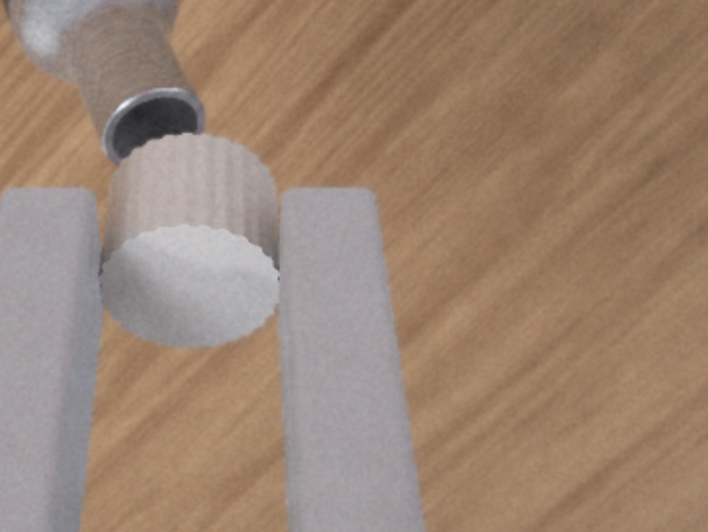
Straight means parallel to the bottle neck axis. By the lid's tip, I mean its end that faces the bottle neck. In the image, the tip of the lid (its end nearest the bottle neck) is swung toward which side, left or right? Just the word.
right
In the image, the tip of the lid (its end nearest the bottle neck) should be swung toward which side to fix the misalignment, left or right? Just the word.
left
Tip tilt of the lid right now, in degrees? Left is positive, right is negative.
-19°
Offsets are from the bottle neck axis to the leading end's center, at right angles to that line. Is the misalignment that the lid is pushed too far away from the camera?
Yes
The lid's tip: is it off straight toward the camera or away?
Away, by 9°.
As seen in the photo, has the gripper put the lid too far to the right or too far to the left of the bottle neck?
It has put it too far to the right.
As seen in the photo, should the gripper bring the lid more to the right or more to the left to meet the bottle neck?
It should bring it more to the left.
